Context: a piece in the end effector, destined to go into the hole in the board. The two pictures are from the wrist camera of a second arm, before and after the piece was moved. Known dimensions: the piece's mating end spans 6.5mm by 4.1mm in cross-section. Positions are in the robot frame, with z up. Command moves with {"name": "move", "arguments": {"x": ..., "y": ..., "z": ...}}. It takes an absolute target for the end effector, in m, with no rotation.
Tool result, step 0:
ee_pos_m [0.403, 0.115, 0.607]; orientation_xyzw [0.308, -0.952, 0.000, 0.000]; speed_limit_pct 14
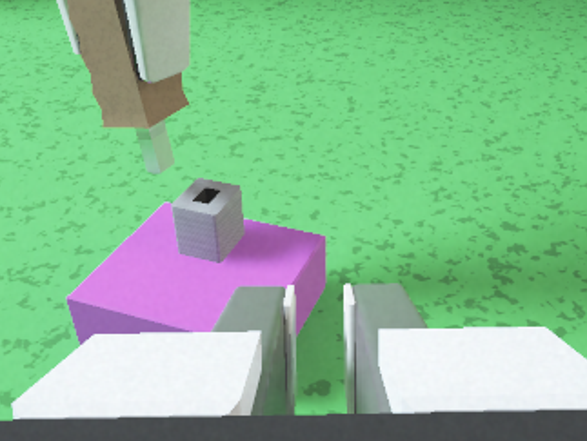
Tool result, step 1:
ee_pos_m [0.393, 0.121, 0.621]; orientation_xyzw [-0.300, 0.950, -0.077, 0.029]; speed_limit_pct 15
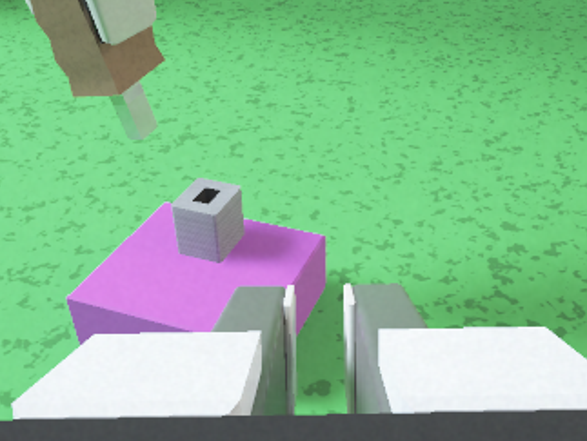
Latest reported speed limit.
15%

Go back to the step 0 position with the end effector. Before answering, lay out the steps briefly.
Now at [0.393, 0.121, 0.621]
Move by [0.010, -0.006, -0.014]
x: 0.393 + 0.010 = 0.403
y: 0.121 - 0.006 = 0.115
z: 0.621 - 0.014 = 0.607
So: {"name": "move", "arguments": {"x": 0.403, "y": 0.115, "z": 0.607}}
